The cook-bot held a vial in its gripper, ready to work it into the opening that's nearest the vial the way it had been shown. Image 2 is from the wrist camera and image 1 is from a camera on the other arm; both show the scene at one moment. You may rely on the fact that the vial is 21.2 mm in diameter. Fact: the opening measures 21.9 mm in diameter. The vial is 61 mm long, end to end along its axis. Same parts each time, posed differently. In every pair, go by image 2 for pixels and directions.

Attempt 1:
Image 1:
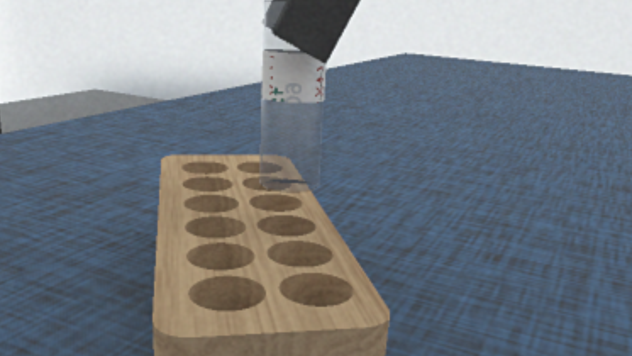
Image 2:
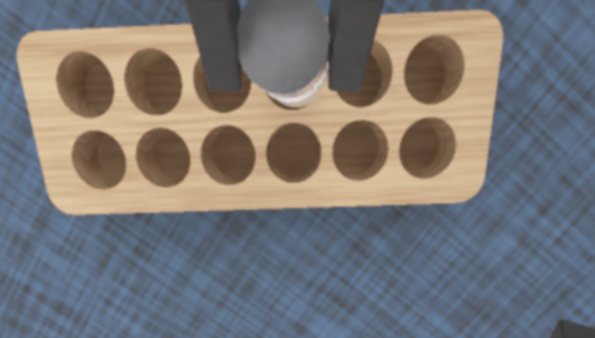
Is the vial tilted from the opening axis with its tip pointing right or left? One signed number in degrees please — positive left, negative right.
-2.5
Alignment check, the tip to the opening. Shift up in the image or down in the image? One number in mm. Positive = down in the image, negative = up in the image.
0.0

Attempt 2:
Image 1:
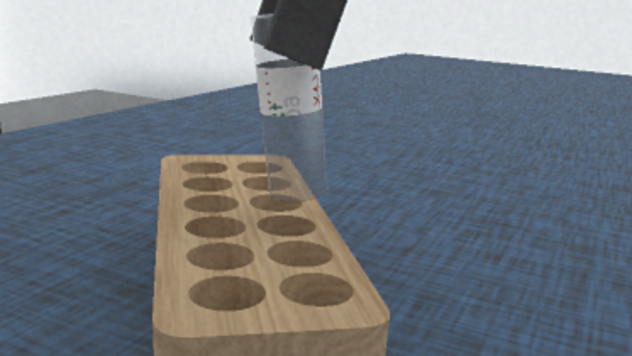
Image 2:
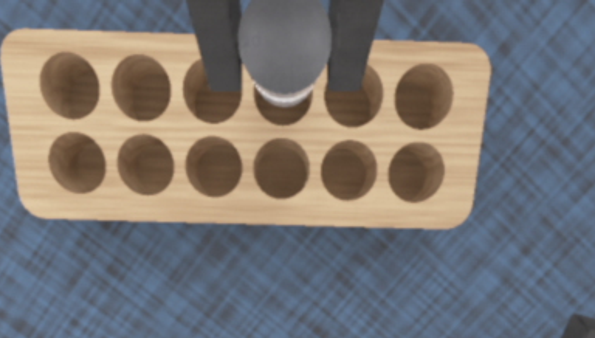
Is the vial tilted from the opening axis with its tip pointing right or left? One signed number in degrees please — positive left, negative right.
-0.5
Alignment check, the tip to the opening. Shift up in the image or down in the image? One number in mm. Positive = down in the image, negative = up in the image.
3.9

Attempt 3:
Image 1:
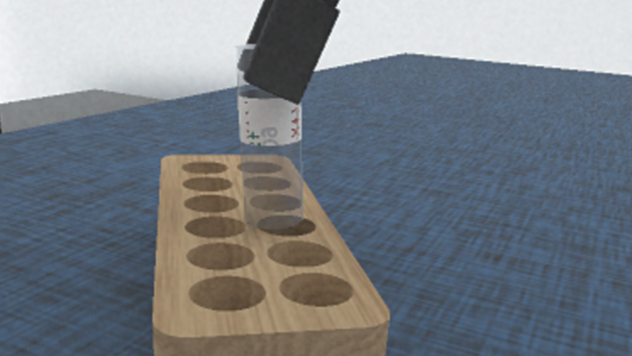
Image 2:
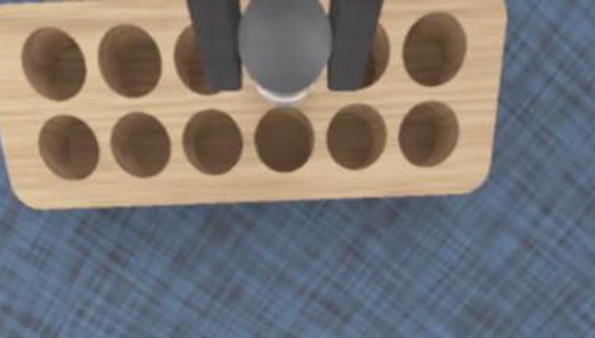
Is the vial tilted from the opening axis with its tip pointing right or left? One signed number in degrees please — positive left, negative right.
-0.5
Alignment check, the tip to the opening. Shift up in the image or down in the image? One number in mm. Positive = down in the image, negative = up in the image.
-4.8

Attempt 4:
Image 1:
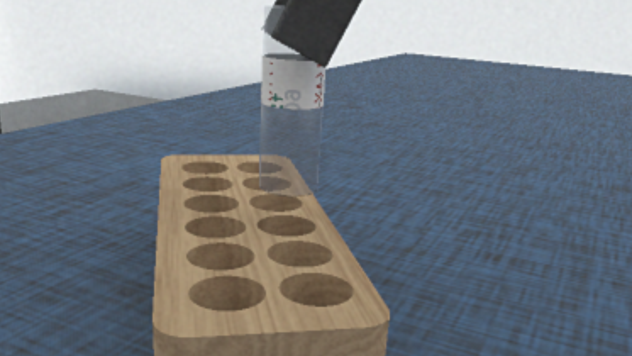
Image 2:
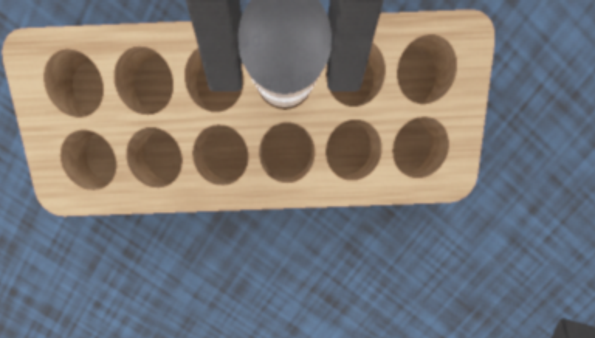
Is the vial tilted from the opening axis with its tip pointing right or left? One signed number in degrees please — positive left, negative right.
0.0
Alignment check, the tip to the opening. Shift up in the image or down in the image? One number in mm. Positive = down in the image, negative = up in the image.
0.0

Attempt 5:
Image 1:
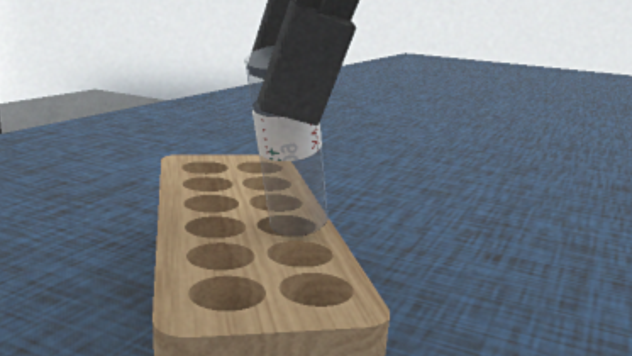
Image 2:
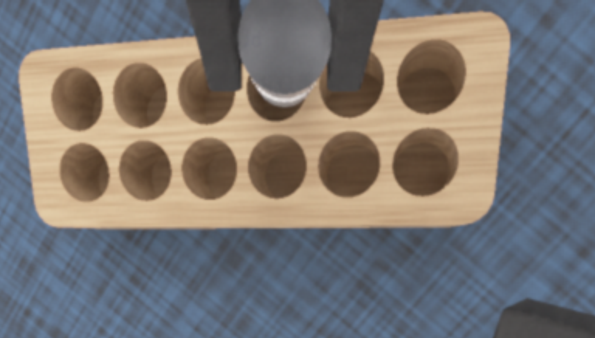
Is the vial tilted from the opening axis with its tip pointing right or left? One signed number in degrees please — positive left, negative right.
11.5
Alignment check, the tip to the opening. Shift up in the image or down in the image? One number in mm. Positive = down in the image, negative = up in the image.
3.9

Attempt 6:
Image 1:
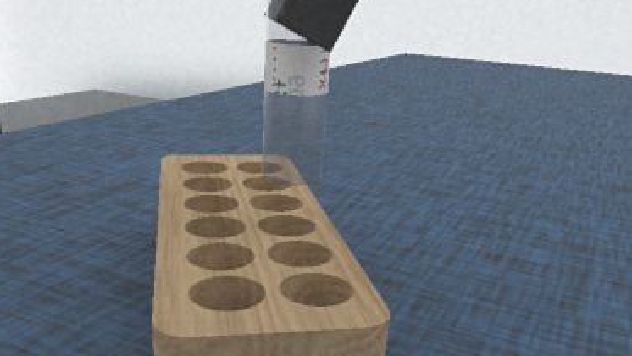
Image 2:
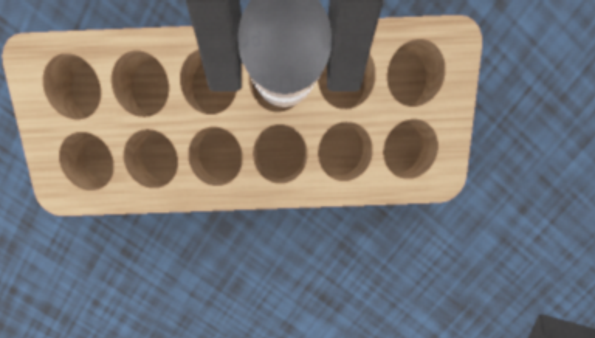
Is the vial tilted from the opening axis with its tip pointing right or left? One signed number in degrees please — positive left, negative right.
0.0
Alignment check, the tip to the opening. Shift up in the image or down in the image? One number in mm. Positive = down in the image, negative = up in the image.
0.7
